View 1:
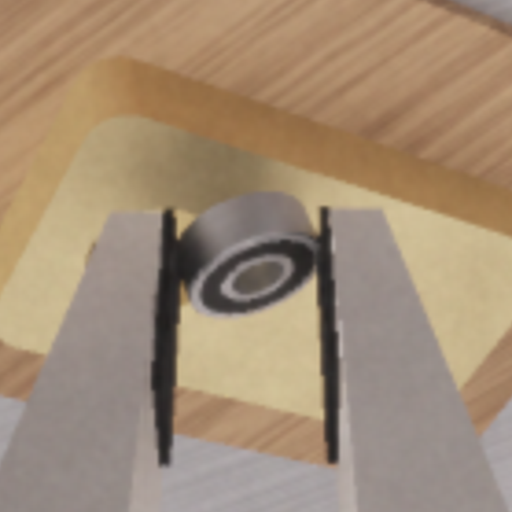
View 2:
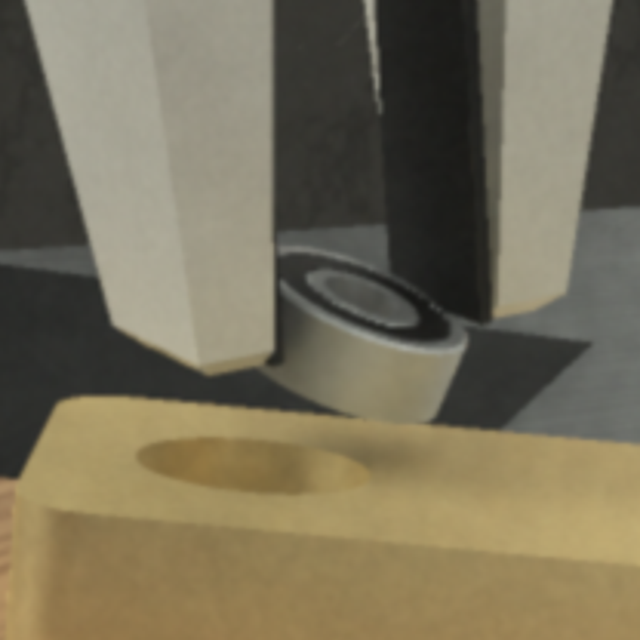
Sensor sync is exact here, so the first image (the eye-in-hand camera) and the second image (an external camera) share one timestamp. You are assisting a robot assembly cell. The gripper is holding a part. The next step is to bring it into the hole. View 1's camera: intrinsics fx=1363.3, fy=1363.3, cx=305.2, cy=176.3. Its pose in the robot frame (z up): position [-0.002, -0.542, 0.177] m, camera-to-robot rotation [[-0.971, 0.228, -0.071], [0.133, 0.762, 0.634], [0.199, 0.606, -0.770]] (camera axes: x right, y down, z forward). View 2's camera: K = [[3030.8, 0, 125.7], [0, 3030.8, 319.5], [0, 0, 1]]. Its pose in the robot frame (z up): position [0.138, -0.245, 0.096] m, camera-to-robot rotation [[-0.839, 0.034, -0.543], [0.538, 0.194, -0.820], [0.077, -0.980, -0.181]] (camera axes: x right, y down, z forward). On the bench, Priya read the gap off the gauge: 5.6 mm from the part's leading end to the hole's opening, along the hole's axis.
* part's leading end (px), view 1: [240, 236]
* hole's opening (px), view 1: [155, 262]
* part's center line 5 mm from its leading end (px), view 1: [254, 268]
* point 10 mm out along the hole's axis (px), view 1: [164, 315]
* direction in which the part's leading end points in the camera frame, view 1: [-0.36, -0.76, 0.54]
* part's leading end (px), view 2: [333, 368]
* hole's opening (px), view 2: [253, 465]
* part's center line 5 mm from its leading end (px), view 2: [357, 312]
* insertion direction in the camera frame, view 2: [-0.08, 0.98, 0.18]
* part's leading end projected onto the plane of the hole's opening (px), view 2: [327, 438]
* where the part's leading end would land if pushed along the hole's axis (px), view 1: [233, 208]
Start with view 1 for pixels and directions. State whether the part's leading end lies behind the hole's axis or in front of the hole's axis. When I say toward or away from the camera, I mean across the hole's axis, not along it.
in front
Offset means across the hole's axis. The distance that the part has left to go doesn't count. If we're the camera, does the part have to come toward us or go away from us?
away from us
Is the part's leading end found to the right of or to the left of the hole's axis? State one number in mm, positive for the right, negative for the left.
11.1
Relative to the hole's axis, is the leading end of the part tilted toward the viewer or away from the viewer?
toward
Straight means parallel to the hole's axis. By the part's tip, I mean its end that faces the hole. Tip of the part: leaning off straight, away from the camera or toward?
Toward
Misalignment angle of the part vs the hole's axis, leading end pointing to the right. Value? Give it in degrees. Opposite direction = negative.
-8.4
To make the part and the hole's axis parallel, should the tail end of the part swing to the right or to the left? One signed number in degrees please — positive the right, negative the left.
-8.4
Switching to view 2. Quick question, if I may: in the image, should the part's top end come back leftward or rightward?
It should come back 16.4° leftward.
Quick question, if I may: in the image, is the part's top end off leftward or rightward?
It is off 16.4° rightward.
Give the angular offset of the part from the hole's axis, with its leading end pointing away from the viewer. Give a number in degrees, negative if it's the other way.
8.9
